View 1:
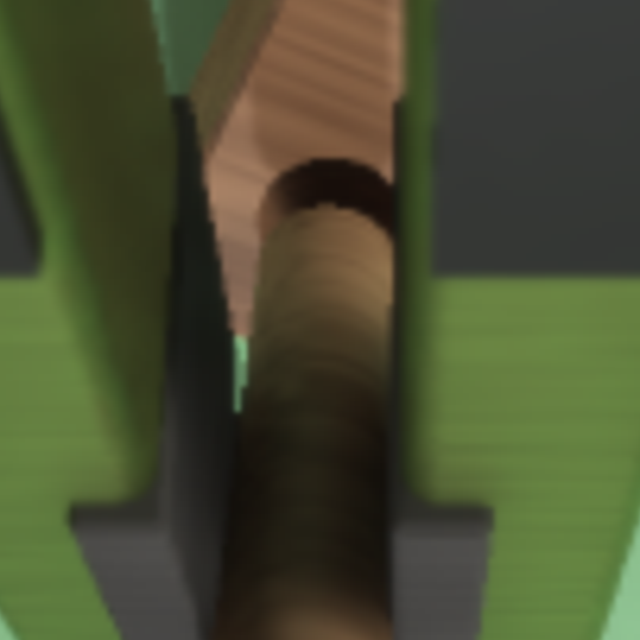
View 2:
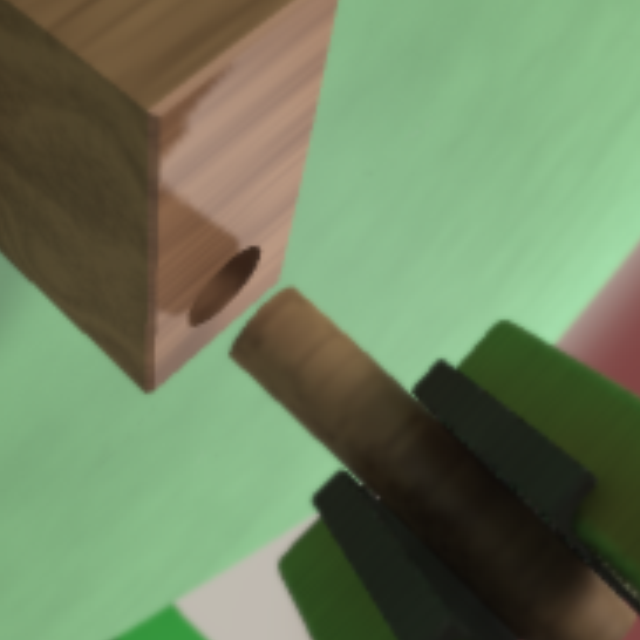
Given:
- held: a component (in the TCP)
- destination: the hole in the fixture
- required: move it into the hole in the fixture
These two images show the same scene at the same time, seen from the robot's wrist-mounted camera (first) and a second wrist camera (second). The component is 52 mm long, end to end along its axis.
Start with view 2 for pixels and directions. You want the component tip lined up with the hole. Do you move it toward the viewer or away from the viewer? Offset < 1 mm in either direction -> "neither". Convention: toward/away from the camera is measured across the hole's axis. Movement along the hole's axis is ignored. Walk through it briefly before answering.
View 2: leading end at [262, 322], hole at [224, 286]
View 1: leading end at [327, 267], hole at [332, 223]
Let g be the gap along the axis, d the offset away from view 2's camera, and s the offset downward in view 2
s ≈ 0.1 mm
In view 2 it looks 5.8 mm out along the axis: 0.96 g + 0.29 d = 5.8
In view 1 it looks 3.4 mm out along the axis: 0.5 g + 0.87 d + 0.04 s = 3.4
Solving: g = 5.9 mm, d = 0.5 mm
=> neither
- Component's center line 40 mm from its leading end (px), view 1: [304, 609]
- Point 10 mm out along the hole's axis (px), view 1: [327, 290]
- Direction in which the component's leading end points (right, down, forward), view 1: [-0.01, -0.61, 0.79]
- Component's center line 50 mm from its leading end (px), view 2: [587, 636]
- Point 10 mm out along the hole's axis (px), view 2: [288, 345]
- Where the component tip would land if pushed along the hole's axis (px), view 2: [225, 288]
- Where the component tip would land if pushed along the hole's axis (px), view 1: [330, 229]
